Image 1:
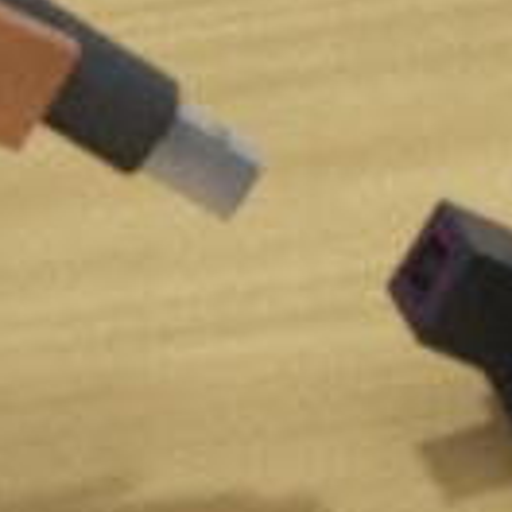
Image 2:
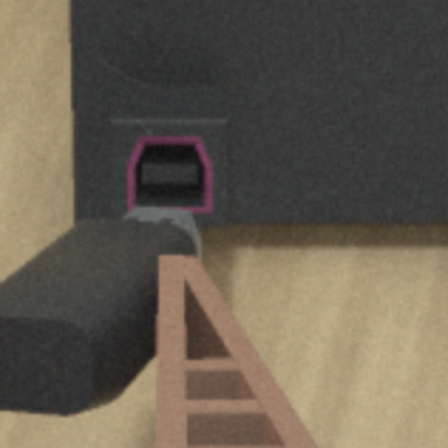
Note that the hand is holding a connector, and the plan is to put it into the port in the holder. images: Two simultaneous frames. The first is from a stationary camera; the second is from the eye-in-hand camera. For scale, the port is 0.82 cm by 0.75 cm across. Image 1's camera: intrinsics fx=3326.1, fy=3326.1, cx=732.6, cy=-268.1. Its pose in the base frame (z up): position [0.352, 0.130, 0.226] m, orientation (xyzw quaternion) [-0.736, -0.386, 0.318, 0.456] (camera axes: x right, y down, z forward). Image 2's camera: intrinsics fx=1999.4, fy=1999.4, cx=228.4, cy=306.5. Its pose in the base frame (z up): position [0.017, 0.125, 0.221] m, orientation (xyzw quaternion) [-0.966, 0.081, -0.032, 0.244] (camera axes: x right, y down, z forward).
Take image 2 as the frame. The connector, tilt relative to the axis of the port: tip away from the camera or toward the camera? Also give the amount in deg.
4° away
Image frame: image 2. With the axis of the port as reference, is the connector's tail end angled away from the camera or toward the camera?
Toward
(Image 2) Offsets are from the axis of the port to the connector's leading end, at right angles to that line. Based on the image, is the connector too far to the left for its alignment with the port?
Yes
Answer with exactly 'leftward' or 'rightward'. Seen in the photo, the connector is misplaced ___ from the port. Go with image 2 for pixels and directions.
leftward
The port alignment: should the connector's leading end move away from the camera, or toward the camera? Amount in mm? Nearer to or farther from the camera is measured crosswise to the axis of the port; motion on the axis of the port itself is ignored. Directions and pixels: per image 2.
0.1 mm away
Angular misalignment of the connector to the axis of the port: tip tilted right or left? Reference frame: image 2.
Right
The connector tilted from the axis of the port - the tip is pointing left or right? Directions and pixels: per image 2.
Right
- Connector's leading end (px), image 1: (245, 186)
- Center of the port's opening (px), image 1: (426, 268)
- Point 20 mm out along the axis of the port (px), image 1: (282, 205)
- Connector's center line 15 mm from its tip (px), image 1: (132, 116)
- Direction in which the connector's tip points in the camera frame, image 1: [0.79, 0.55, 0.25]
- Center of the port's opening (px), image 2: (169, 175)
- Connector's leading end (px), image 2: (163, 242)
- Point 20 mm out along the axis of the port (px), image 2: (169, 228)
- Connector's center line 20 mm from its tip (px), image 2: (110, 292)
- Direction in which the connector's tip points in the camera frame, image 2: [0.22, -0.26, 0.94]
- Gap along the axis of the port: 25.0 mm
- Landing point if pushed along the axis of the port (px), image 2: (164, 174)
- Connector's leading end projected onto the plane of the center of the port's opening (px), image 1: (425, 265)
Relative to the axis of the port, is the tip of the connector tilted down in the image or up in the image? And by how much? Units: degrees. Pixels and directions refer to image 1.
8° down
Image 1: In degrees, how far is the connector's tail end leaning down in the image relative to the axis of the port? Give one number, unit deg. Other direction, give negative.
-8
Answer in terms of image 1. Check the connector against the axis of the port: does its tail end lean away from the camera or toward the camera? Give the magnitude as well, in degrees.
12° away
